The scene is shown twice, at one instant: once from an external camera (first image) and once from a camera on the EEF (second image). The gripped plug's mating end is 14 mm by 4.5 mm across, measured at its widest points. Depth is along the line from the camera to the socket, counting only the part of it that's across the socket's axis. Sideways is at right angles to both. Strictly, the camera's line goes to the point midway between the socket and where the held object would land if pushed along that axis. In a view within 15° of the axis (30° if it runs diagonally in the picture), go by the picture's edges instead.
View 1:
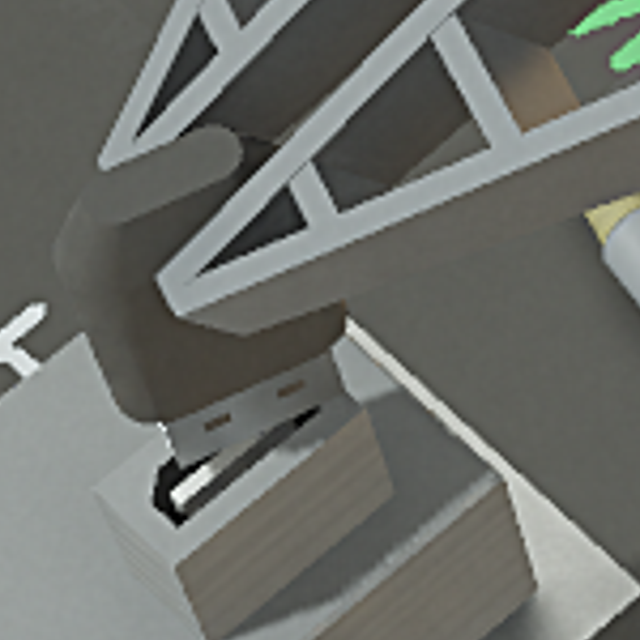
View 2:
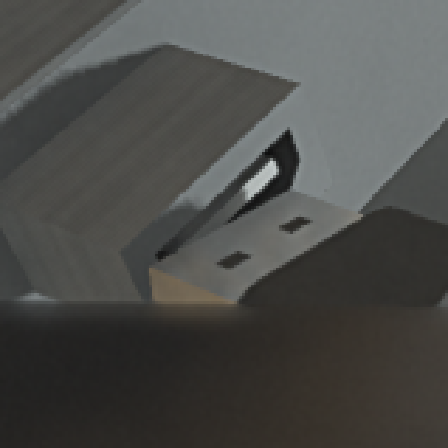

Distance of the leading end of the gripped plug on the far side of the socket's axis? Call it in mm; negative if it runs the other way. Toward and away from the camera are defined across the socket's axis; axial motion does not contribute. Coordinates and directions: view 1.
1.5

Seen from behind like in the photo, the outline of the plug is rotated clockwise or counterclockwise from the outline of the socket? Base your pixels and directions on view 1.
clockwise

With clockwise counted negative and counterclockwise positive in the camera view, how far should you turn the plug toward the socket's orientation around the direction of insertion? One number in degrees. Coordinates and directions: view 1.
+17°

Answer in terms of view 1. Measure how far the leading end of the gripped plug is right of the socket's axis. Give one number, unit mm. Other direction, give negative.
2.8

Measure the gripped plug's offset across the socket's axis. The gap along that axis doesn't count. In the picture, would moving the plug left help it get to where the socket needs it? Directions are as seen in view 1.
Yes
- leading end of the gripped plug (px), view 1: (253, 410)
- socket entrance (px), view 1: (229, 448)
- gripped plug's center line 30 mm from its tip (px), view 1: (175, 211)
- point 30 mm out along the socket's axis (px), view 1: (149, 252)
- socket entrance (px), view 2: (235, 214)
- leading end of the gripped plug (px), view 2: (223, 252)
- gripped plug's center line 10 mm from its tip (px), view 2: (329, 294)
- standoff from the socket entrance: 1.5 mm
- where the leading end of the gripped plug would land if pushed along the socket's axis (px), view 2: (207, 246)
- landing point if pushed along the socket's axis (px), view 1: (257, 419)

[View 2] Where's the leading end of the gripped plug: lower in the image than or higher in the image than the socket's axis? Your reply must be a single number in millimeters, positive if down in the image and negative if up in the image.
2.8
